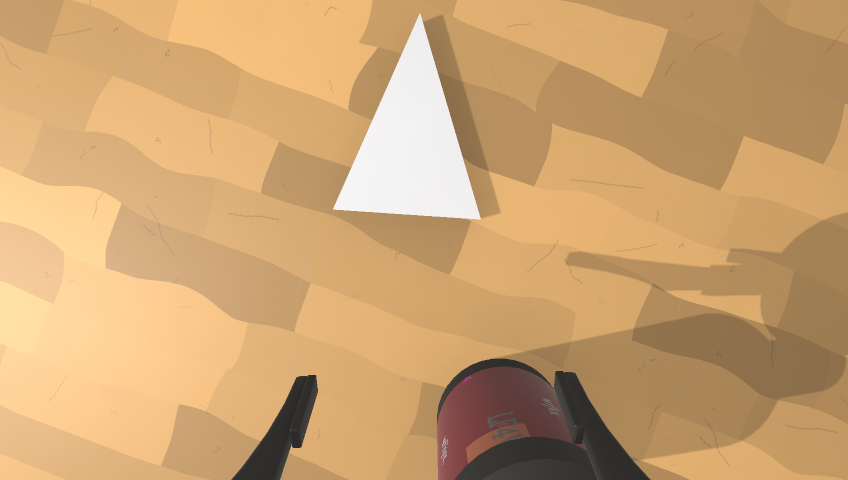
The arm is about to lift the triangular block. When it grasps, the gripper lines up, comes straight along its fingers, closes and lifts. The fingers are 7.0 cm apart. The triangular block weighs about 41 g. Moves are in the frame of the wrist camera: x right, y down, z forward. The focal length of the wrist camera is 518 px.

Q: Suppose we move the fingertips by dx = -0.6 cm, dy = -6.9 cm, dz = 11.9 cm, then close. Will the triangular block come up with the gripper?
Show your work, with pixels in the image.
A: Open fingertips: (352, 188) and (485, 185)
Their height above the table: -0.6 cm
Way in: a finger hits the triangular block at (346, 205).
Answer: No
